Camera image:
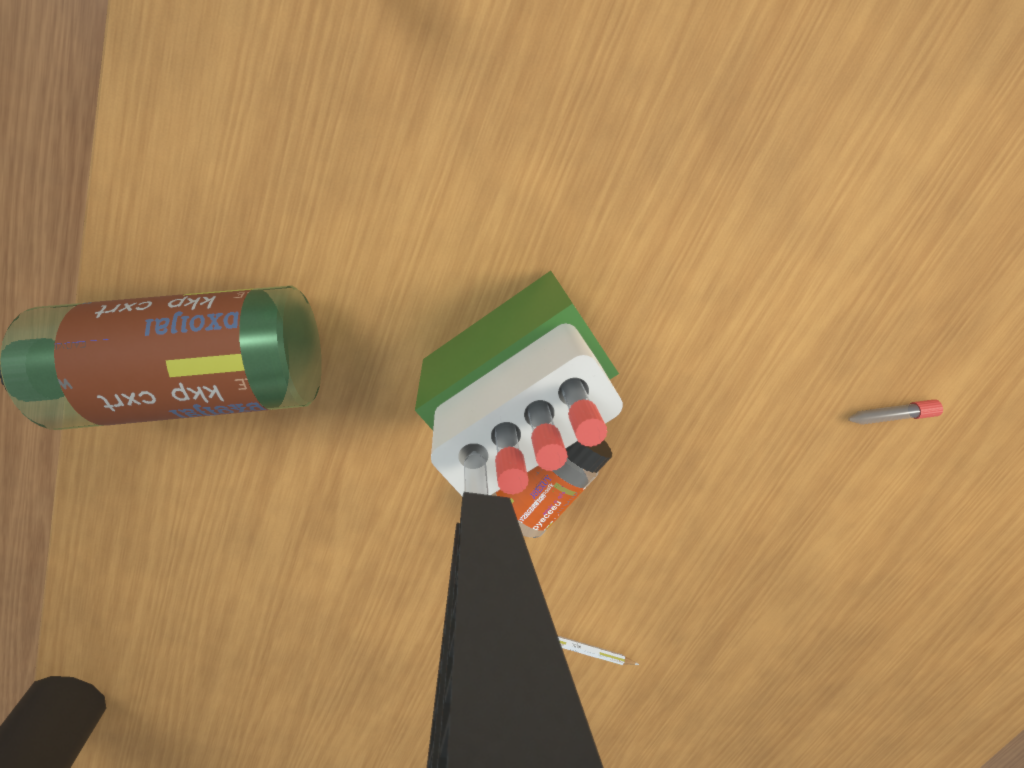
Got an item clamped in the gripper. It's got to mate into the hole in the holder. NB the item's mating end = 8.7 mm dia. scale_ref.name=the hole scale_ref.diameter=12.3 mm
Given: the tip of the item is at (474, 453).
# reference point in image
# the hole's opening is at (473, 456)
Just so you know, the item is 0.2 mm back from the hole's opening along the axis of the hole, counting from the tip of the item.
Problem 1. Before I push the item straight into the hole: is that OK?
No. Move the item 2 mm away from the viewer. Then guide it straight in.

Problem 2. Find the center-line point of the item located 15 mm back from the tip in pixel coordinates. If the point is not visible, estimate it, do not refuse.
(475, 474)

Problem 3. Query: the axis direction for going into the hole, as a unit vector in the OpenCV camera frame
[-0.09, -0.42, 0.90]

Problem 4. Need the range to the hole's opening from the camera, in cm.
22.5 cm

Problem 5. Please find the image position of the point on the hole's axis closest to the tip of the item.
(473, 456)

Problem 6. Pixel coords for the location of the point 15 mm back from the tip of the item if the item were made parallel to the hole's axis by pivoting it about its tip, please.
(475, 474)

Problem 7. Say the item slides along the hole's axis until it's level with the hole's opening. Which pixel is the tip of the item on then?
(474, 453)
